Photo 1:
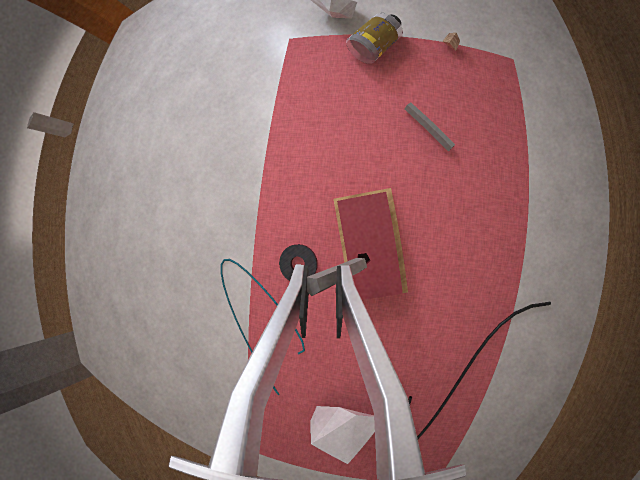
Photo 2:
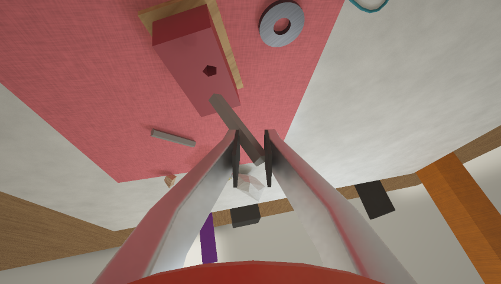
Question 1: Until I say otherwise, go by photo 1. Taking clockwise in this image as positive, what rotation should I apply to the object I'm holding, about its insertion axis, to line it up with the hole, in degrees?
-10°
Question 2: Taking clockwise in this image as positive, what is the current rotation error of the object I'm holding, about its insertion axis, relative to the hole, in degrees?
+10°
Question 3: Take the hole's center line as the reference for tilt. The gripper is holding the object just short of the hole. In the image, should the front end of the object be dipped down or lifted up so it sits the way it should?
down
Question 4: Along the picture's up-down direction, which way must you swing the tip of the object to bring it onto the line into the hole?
Downward
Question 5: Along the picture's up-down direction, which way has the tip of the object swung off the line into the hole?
Upward
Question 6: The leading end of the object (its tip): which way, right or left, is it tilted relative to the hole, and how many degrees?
Right, 20°
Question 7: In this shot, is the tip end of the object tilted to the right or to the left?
It's tilted to the right.
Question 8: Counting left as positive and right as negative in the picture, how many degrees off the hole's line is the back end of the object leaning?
20°
